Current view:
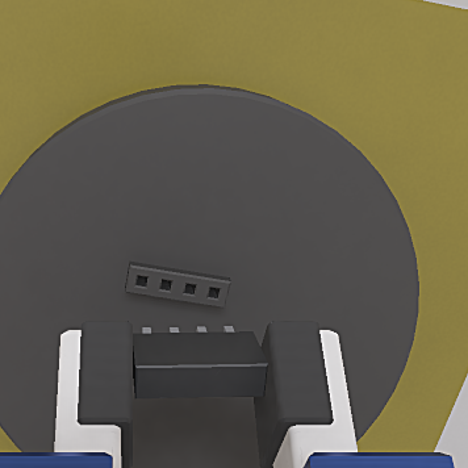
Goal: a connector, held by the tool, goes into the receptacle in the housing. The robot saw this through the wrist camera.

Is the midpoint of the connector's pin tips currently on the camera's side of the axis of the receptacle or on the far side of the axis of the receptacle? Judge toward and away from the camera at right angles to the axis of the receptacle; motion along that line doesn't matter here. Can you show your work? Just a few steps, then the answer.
Leading end at (187, 330), receptacle at (178, 287)
Gap along the axis ≈ 17.8 mm
Pushed straight in, it lands at (179, 298)
Its miss has a component of 10.9 px away from the camera
Scale that way ≈ 4.58 px/mm
Offset = 10.9 / 4.58 = 2.4 mm
Answer: Far side

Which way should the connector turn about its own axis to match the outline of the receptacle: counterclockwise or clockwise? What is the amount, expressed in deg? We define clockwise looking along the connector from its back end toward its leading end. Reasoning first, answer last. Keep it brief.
Across its leading end, its midline runs from (142, 331) to (232, 329)
Matched to the receptacle, that would run from (143, 324) to (230, 336)
So it's rolled about 10° counterclockwise
Answer: 10° clockwise

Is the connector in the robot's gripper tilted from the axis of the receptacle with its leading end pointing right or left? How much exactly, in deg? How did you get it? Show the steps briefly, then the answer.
Leading end at (187, 330)
20 mm back along its center line: (200, 380)
If it were straight, that would be at (197, 377)
The difference has a component of 2.0 px right
At about 6.22 px/mm, that's 2.0 / 6.22 = 0.3 mm
Its back end leans asin(0.3 / 20) = 1° that way, so its leading end points left
Answer: 1° left

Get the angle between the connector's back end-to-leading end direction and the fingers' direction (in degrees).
32

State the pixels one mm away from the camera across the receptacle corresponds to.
4.6

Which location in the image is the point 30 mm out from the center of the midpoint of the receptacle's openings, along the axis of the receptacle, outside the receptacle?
(191, 345)

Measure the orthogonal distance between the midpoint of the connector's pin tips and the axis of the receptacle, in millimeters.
2.4

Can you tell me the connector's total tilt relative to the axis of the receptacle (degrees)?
2
